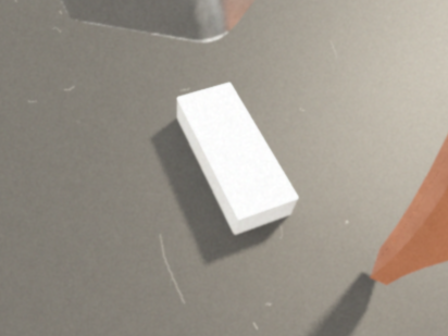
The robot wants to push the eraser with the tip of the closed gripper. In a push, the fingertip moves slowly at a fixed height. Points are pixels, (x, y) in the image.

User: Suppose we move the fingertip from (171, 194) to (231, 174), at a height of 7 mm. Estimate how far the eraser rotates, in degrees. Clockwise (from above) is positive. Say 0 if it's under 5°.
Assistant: -22
